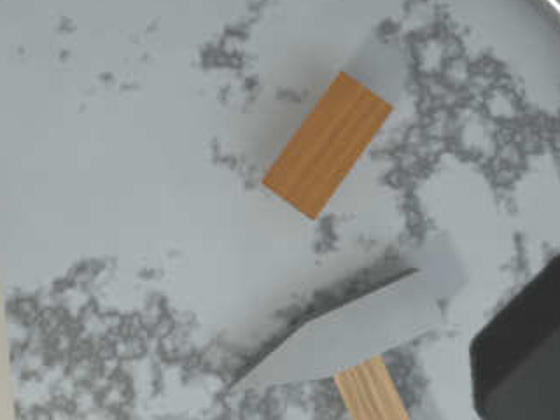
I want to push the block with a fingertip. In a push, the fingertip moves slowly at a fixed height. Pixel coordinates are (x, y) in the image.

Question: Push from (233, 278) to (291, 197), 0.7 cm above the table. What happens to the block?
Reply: It slides along with almost no turn.

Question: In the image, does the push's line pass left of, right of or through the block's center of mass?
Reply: Through it

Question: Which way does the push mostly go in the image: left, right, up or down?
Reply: up
